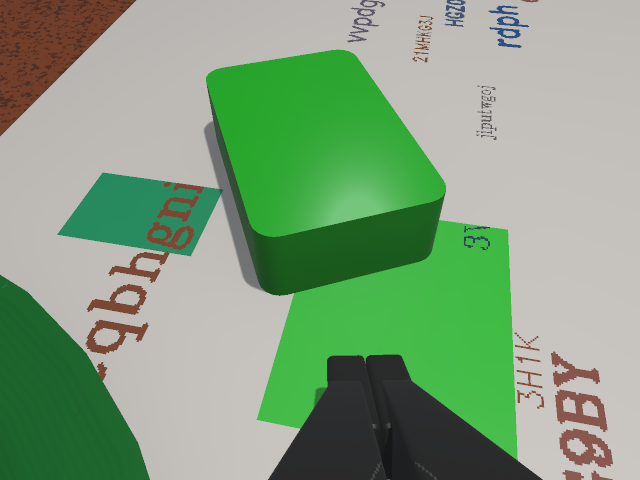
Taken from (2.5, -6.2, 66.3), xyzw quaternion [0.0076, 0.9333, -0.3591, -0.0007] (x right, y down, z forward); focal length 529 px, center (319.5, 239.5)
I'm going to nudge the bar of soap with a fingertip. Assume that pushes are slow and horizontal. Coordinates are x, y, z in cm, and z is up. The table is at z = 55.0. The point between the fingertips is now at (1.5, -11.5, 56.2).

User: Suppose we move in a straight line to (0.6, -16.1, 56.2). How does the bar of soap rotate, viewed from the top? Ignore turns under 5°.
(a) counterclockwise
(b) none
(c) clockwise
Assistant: a

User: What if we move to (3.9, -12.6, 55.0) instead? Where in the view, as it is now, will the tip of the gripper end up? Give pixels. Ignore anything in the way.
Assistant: (256, 357)
